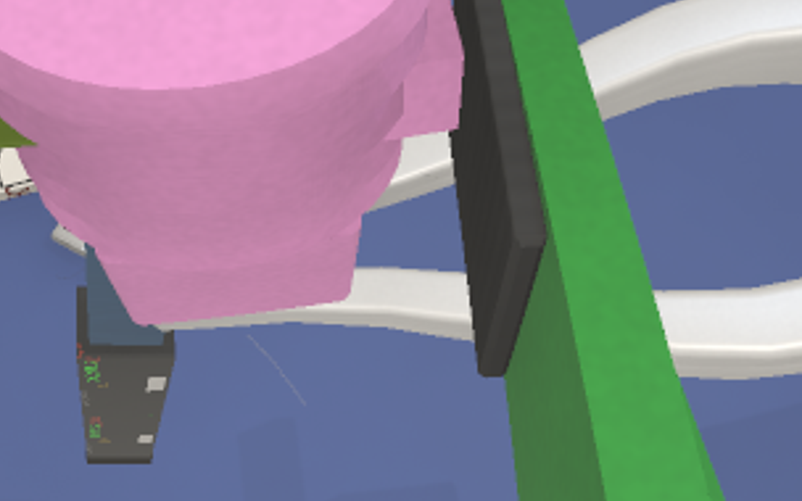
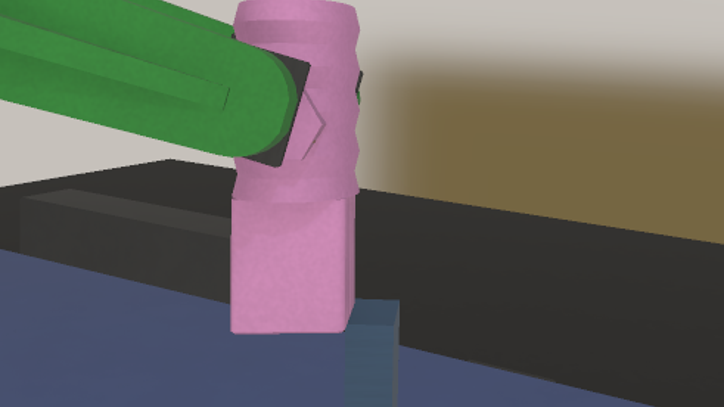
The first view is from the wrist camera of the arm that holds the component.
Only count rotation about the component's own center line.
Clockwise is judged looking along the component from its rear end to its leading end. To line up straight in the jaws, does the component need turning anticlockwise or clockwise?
Clockwise
